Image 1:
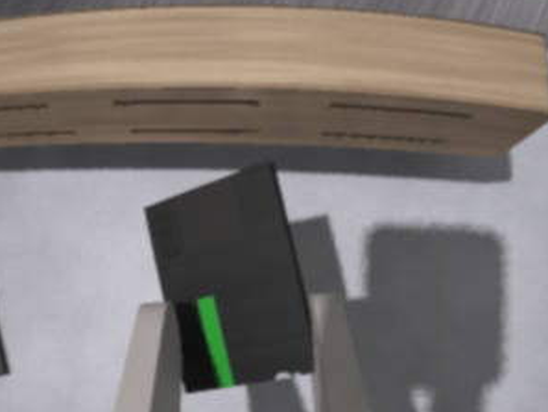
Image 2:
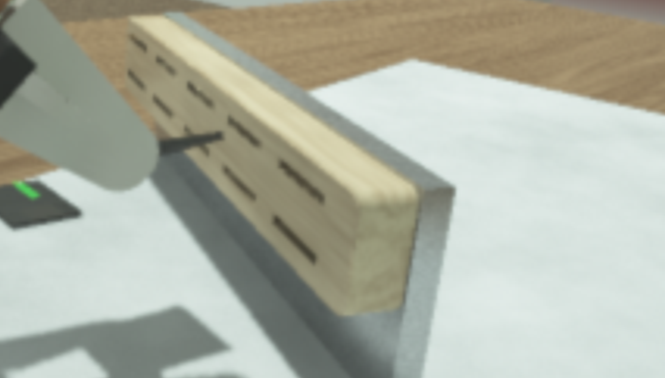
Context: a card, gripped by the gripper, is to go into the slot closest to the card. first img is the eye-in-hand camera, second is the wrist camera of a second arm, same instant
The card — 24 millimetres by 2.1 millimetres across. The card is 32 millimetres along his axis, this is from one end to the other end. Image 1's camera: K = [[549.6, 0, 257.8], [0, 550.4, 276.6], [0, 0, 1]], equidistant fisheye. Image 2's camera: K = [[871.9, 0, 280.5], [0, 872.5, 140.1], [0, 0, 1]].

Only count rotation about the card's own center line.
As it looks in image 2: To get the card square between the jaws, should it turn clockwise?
yes
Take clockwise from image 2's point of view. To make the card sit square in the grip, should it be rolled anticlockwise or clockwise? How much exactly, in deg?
clockwise, 26°
